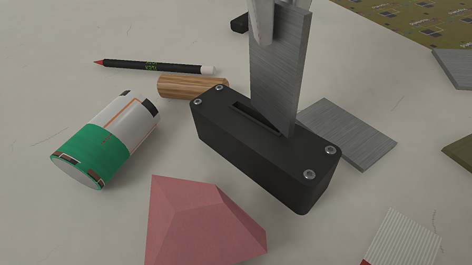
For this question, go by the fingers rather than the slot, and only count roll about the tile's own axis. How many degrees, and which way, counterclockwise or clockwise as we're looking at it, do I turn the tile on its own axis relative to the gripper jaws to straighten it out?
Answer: 18 degrees clockwise
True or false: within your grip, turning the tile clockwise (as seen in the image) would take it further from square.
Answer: False
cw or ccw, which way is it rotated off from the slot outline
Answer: cw
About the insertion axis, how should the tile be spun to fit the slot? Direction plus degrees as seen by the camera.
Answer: CCW 15°
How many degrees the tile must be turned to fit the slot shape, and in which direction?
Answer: 15° counterclockwise
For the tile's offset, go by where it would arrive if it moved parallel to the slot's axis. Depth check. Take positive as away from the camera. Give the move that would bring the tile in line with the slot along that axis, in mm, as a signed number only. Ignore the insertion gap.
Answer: +3.9
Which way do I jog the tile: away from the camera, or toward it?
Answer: away
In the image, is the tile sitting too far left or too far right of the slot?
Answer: Right
